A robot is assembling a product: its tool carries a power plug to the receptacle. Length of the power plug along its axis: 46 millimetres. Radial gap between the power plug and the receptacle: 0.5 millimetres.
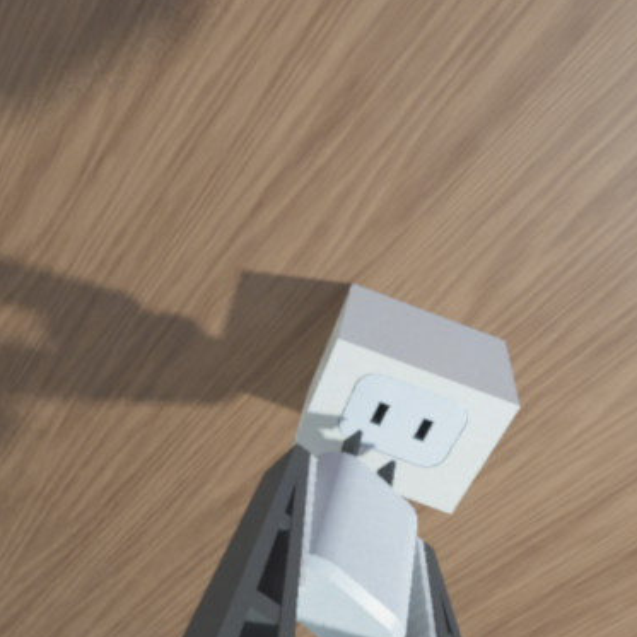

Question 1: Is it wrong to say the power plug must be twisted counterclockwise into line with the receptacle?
No
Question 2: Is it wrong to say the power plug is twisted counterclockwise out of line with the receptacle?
Yes
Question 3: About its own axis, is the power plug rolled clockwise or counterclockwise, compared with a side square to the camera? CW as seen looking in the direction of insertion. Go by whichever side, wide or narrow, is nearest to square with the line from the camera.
Clockwise
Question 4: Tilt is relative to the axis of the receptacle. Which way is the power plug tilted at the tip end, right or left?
Right
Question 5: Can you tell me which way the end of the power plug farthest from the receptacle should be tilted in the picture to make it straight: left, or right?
Right
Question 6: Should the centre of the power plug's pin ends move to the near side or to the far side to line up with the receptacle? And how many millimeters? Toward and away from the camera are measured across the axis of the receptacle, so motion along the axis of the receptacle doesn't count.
7 mm to the near side
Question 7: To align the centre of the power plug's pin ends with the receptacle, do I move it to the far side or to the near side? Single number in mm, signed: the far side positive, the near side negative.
-7
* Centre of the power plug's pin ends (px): (370, 450)
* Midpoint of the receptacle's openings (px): (401, 422)
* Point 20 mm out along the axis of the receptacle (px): (398, 479)
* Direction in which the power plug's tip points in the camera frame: [0.19, -0.39, 0.90]
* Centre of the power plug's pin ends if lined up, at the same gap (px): (400, 433)
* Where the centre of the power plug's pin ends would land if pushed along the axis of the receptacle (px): (371, 438)
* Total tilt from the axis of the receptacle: 4 deg
